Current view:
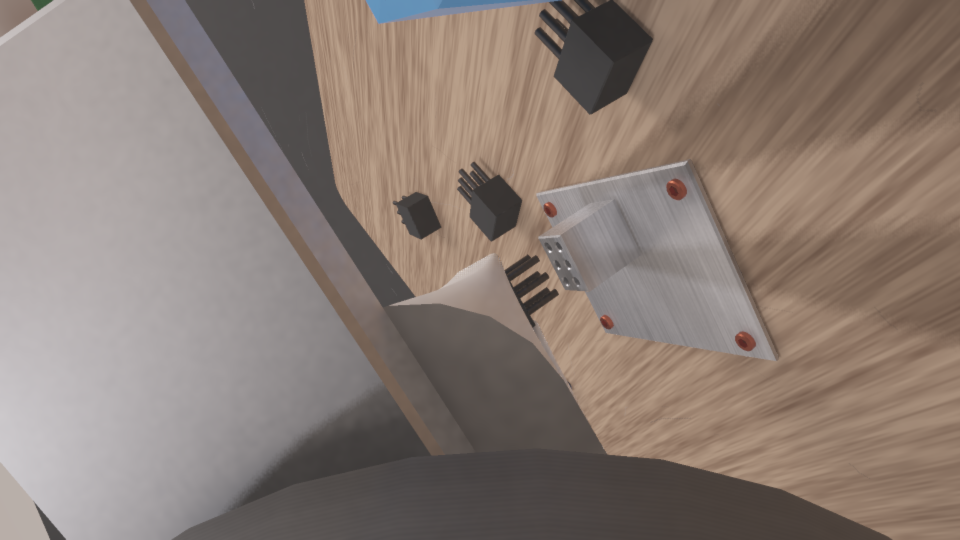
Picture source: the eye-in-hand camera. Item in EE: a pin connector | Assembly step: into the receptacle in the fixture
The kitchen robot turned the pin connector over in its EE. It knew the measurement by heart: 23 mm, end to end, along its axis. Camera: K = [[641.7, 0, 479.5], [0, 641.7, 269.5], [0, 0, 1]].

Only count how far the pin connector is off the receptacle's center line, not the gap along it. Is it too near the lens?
No
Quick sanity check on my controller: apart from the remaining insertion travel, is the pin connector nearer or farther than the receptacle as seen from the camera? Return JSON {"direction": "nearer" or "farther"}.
{"direction": "farther"}
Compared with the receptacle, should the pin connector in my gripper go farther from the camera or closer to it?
It should go closer to the camera.
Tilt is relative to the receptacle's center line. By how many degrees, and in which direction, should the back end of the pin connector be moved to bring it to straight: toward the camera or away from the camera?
6.5°, toward the camera
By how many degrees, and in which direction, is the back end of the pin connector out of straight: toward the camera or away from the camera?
6.5°, away from the camera
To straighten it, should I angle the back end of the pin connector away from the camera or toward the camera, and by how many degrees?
Toward the camera, 6.5 degrees
